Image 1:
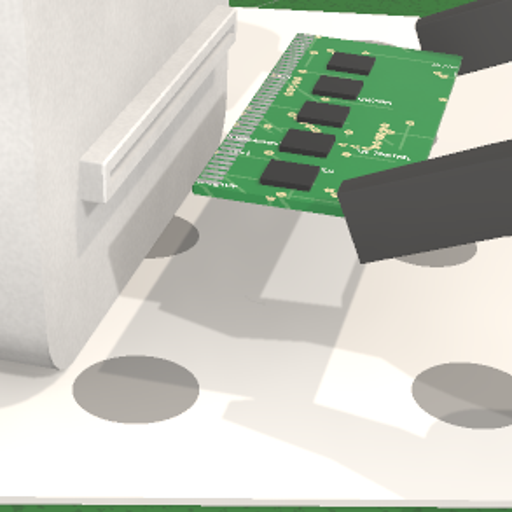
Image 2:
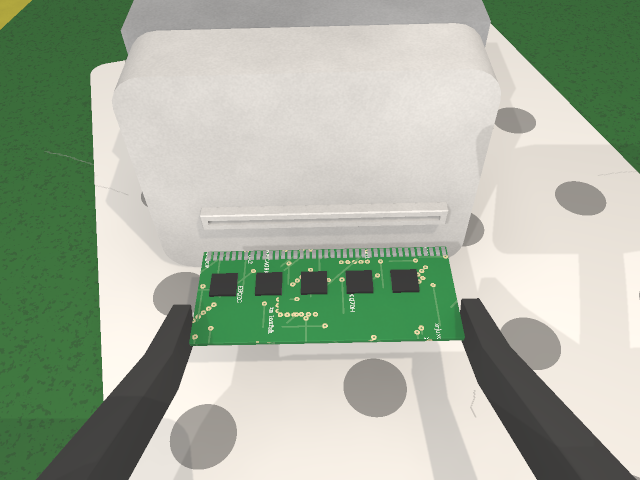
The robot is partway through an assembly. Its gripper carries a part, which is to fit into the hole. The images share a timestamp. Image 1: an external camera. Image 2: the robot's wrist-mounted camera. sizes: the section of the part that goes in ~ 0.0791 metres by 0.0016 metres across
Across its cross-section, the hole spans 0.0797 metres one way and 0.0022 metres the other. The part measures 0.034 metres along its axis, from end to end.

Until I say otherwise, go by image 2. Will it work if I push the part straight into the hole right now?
Yes. It's lined up and straight, so push it straight in.
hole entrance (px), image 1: (180, 93)
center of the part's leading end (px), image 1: (251, 103)
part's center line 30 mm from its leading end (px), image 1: (412, 126)
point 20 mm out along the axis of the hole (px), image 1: (286, 109)
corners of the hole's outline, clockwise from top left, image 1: (232, 24), (232, 35), (113, 182), (112, 169)
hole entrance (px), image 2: (324, 220)
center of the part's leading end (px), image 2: (324, 250)
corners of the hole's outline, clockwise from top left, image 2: (211, 221), (437, 216), (436, 220), (212, 225)
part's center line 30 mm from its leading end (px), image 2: (326, 328)
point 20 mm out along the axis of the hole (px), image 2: (325, 266)
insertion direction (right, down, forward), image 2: [-0.01, -0.75, 0.66]
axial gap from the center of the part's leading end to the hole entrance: 13.4 mm
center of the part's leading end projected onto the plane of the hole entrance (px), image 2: (324, 220)
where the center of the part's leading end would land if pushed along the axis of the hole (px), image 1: (180, 92)
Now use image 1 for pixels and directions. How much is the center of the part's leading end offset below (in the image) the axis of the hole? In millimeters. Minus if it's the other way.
-0.2
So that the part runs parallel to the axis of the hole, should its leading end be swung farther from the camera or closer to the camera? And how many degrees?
0°
